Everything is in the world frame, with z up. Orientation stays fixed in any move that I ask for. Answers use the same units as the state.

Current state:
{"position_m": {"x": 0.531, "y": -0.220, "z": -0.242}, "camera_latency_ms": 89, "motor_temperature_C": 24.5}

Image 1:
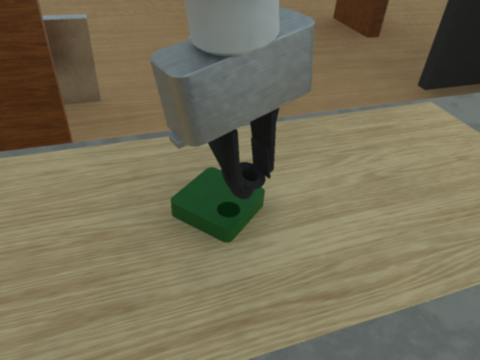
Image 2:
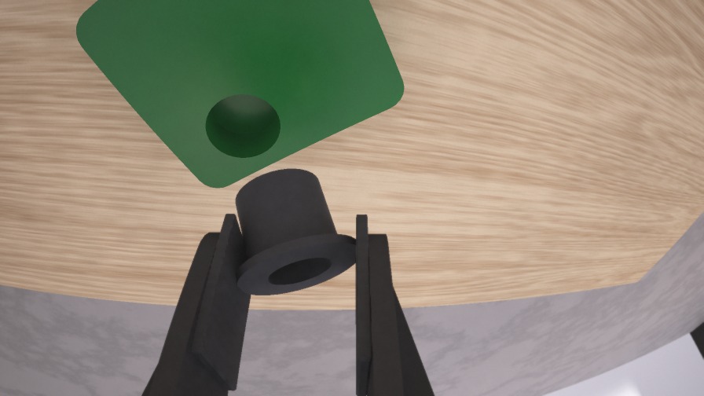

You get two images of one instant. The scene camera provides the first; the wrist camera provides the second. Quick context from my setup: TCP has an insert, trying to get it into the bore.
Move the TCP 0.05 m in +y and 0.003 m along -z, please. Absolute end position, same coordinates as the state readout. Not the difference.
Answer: {"x": 0.531, "y": -0.170, "z": -0.245}

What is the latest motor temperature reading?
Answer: 24.5 C
